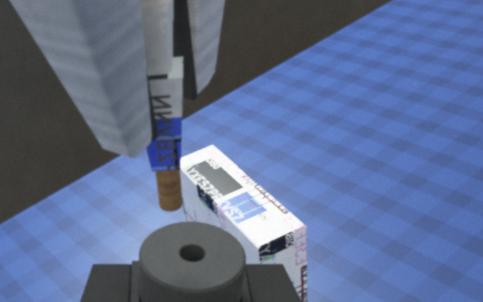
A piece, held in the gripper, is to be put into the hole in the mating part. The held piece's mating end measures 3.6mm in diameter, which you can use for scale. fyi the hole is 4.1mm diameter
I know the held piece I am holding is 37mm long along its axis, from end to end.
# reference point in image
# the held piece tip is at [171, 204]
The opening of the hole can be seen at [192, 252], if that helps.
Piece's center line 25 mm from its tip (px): [154, 40]
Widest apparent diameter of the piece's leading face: 24 px
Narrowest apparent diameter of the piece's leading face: 14 px
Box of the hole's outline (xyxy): [179, 244, 205, 261]
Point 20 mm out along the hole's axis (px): [199, 141]
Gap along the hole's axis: 8.5 mm

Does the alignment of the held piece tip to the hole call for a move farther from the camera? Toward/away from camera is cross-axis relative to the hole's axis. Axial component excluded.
No

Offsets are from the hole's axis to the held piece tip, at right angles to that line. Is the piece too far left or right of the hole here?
left

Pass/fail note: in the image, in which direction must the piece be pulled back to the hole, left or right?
Right

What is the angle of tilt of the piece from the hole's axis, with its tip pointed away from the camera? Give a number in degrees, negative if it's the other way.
1.6
